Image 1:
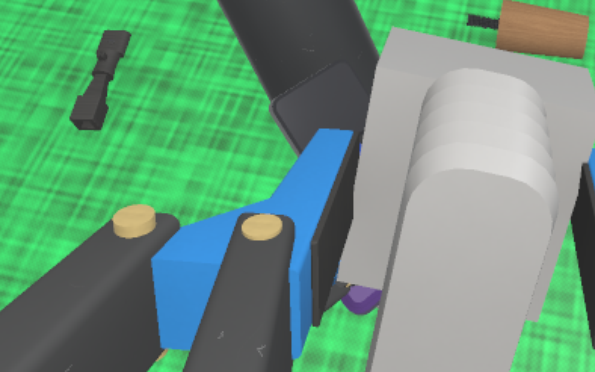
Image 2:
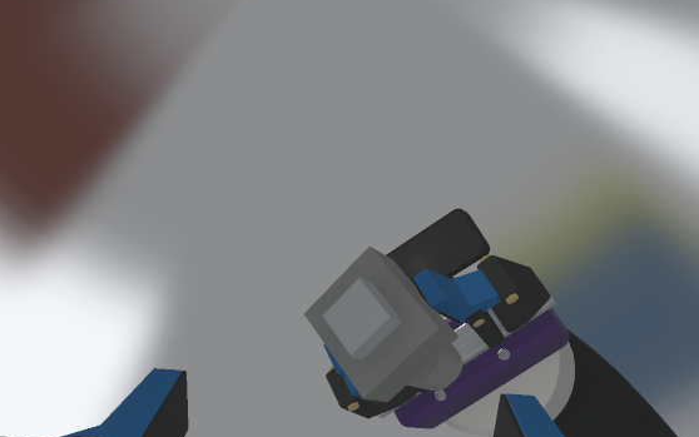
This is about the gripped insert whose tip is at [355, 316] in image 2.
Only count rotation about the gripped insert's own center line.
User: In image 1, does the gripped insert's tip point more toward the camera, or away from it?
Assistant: Away

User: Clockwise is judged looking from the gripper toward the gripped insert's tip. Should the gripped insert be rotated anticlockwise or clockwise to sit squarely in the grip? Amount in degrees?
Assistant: Anticlockwise, 9°

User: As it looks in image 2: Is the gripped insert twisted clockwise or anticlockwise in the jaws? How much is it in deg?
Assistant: Anticlockwise, 9°

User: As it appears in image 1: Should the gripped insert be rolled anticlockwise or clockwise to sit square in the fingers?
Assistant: Anticlockwise

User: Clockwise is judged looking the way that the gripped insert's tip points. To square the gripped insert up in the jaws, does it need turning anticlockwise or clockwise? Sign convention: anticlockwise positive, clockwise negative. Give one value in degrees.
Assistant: +9
